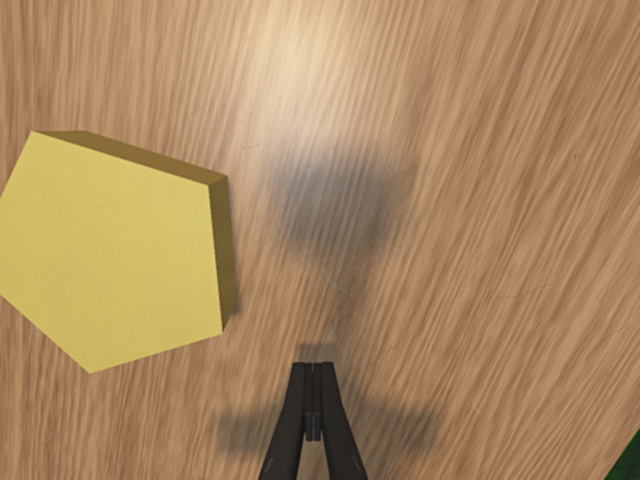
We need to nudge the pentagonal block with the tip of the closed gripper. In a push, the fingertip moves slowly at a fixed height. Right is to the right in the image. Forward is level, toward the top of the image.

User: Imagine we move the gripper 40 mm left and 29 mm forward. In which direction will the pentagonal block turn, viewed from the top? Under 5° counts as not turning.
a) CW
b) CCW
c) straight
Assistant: c

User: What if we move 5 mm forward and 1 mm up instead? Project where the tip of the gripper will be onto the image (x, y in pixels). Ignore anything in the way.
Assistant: (313, 364)
